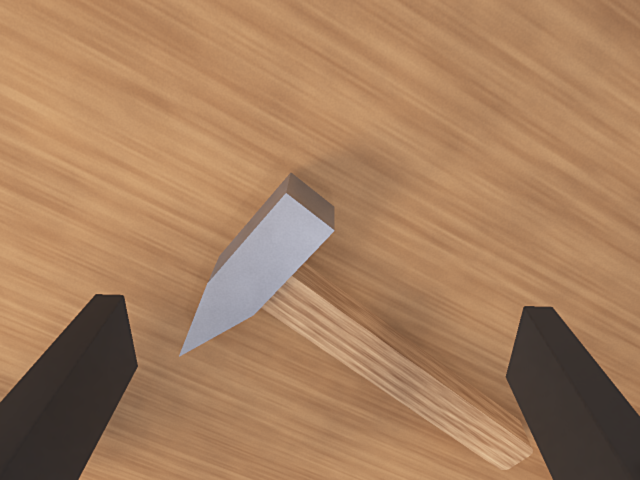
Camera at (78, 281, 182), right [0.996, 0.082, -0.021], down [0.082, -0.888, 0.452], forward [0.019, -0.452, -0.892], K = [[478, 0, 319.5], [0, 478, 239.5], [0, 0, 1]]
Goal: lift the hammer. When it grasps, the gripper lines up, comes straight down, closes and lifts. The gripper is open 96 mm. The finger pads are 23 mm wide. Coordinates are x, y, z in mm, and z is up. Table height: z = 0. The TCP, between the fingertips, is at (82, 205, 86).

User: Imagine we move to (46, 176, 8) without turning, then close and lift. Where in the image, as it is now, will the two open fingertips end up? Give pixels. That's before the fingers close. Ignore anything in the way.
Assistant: (120, 266) and (347, 272)

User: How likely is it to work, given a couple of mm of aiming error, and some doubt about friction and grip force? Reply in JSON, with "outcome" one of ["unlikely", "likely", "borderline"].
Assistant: {"outcome": "borderline"}

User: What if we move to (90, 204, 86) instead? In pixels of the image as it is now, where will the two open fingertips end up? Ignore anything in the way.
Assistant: (162, 337) and (544, 348)

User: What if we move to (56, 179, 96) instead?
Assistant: (20, 430) and (396, 441)
